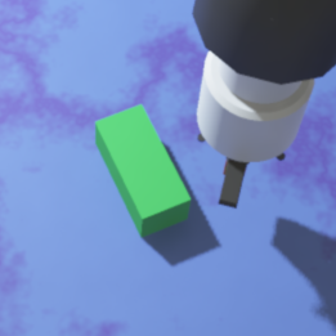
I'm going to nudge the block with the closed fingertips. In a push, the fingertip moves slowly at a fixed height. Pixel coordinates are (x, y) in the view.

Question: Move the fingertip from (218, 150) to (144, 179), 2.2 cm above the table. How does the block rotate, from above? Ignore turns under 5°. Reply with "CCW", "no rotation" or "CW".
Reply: CW

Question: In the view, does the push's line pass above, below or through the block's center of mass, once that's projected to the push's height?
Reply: Below it
